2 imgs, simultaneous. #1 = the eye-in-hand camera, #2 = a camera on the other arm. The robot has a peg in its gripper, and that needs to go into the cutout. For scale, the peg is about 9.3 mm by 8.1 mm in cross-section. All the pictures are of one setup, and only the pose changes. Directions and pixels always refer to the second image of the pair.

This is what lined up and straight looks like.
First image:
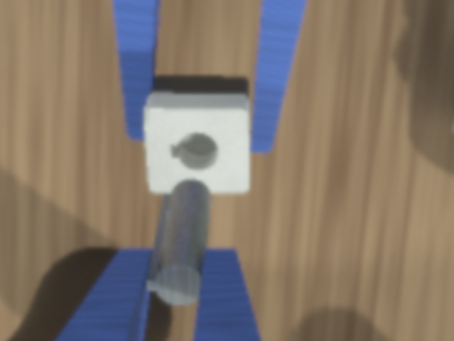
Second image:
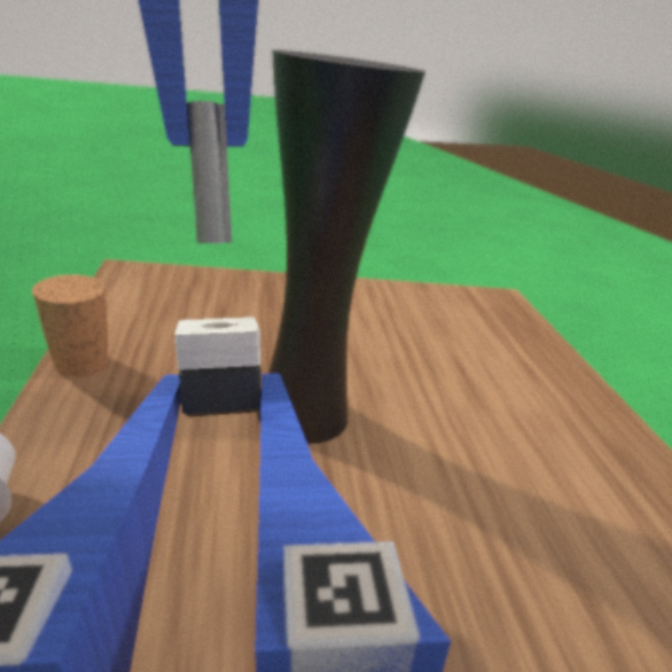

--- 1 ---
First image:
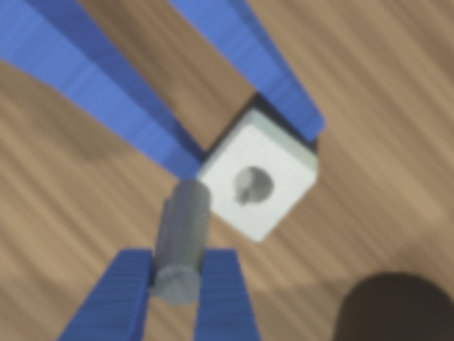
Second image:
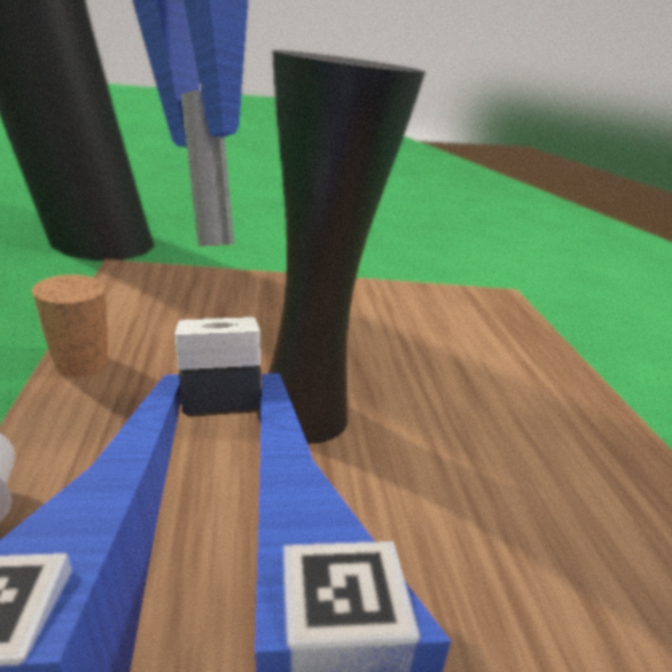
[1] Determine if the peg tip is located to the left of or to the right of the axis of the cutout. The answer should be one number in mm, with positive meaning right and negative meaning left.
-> 1
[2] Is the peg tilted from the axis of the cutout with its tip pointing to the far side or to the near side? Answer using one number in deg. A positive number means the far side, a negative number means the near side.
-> -4
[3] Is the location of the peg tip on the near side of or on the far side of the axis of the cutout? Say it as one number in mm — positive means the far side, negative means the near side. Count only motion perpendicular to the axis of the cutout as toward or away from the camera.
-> -13
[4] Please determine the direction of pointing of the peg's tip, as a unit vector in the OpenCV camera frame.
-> [0.06, 0.97, 0.25]

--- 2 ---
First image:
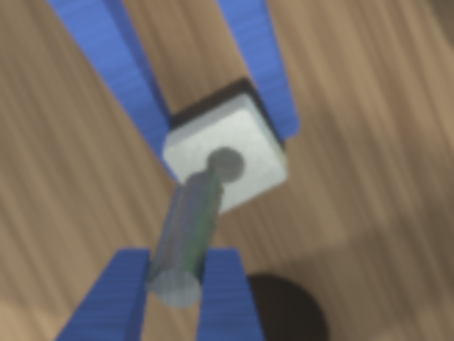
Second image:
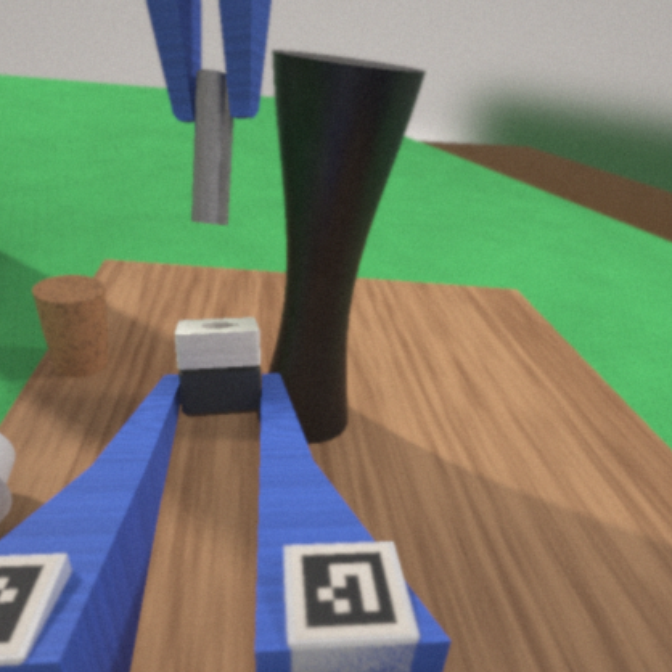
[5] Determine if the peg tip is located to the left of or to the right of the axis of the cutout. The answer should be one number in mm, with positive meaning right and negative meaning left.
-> -1
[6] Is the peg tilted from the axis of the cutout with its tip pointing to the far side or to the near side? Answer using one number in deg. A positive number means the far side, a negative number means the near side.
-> -1
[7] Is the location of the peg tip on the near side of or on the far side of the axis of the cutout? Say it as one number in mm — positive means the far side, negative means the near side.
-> -8
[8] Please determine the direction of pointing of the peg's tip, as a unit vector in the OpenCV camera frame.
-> [-0.10, 0.96, 0.27]

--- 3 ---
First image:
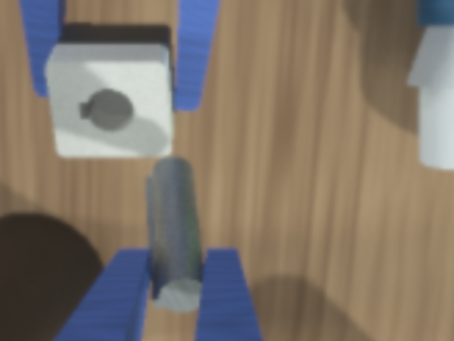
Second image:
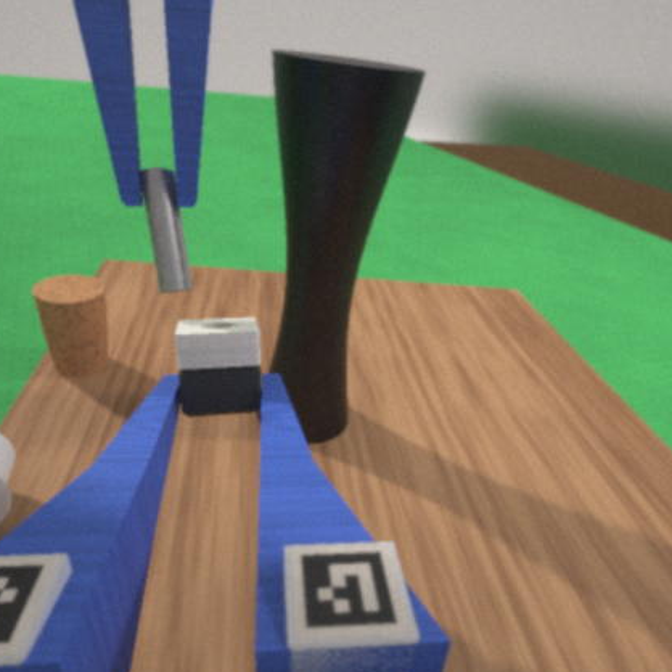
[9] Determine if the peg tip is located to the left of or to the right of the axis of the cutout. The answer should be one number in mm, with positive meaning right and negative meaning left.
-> -11
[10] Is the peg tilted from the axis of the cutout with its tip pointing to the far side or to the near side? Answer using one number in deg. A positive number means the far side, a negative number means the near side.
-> -11
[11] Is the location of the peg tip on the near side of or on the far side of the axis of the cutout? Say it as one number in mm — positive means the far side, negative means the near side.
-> 10
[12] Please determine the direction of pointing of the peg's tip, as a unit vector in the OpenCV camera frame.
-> [0.13, 0.98, 0.15]

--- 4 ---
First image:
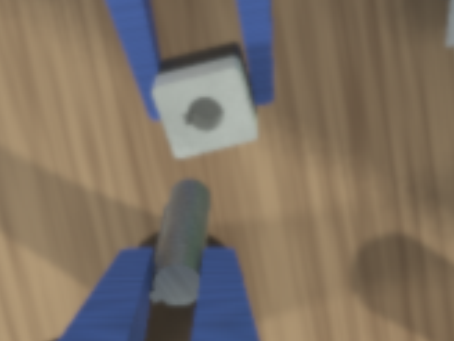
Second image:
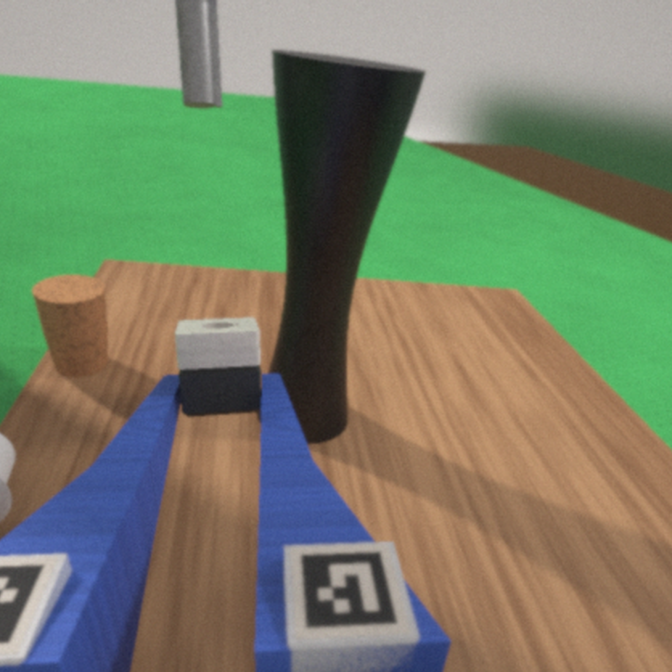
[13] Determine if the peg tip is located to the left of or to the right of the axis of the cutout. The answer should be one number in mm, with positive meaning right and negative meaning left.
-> -1
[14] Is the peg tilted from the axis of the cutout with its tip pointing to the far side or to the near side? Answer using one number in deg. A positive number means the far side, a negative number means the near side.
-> 0
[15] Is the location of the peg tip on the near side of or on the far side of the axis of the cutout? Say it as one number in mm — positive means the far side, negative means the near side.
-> -4
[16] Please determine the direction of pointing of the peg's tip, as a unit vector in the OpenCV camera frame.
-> [0.01, 0.95, 0.31]
